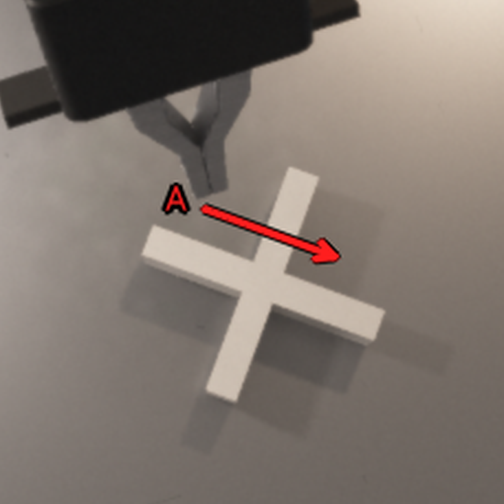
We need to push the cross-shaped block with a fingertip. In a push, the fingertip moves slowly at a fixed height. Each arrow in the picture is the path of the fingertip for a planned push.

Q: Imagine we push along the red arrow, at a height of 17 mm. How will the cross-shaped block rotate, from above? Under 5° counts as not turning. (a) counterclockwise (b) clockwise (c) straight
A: b
